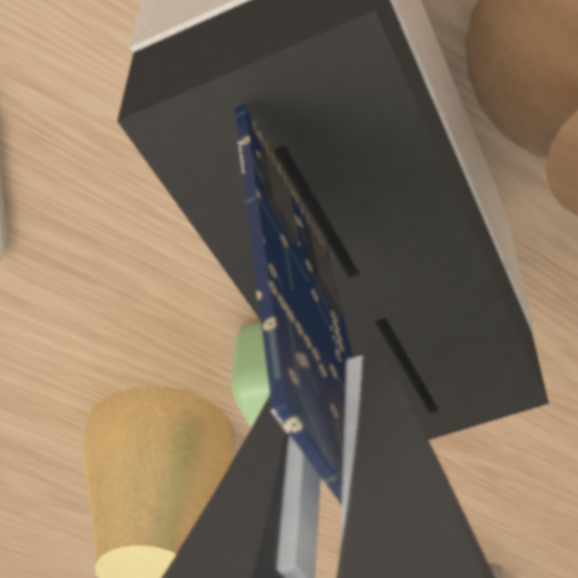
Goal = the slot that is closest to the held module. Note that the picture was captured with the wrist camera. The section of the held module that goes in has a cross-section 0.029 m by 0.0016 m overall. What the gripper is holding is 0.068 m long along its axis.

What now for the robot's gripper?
Tilt the held module's back end 6 degrees to the left and 7 degrees away from the viewer, pivoting on its tip. Move the held module 0.58 cm to the right and 0.91 cm away from the viewer. Then slide it straight in.

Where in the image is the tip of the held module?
(283, 182)

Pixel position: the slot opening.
(319, 216)

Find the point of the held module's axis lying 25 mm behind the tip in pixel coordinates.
(300, 270)

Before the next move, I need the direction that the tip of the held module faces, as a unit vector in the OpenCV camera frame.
[-0.16, -0.63, 0.76]

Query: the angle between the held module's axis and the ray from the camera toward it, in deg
29 degrees

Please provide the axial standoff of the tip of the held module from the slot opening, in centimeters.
0.30 cm

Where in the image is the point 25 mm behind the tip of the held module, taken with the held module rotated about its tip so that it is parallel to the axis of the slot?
(281, 288)

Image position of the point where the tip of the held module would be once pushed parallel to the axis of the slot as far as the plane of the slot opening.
(284, 171)
